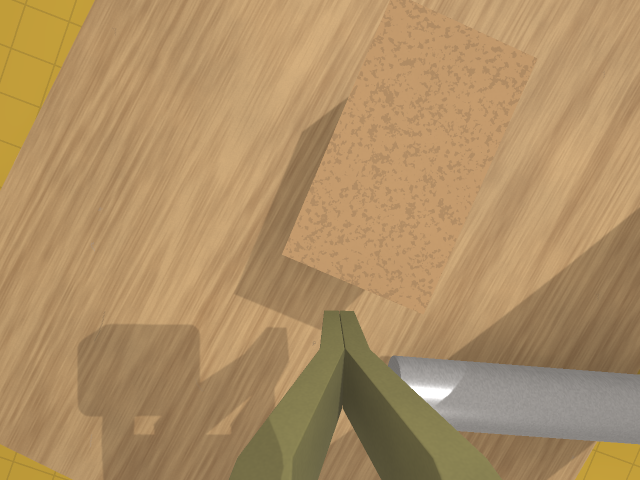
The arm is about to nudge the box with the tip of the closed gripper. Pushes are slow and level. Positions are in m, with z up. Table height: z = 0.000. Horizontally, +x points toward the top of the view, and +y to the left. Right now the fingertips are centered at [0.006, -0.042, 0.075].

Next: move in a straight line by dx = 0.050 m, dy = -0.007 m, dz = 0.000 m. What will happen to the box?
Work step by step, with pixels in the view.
The push goes from [338, 336] to [358, 201].
In the view, it goes mostly up.
The center of mass is at [383, 173]. Projected to the push's height, it's at [401, 161].
The push's line passes left of the center of mass.
Pushing up, left of the center of mass, turns it clockwise.
Answer: It slides, and turns clockwise by about 10° (seen from above).

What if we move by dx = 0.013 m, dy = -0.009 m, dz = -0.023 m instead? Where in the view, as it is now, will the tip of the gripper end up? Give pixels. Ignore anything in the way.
[355, 290]

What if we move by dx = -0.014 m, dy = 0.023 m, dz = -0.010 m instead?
[279, 362]

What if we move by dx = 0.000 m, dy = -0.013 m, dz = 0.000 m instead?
[373, 336]

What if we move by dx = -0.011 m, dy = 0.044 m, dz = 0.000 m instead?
[221, 366]
